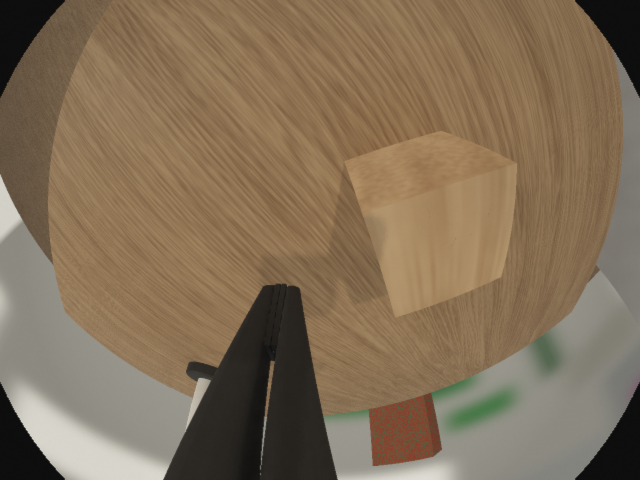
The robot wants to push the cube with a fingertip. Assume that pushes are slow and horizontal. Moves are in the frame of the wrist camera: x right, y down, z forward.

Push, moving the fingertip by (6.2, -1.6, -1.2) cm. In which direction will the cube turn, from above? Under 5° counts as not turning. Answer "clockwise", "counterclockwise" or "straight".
counterclockwise
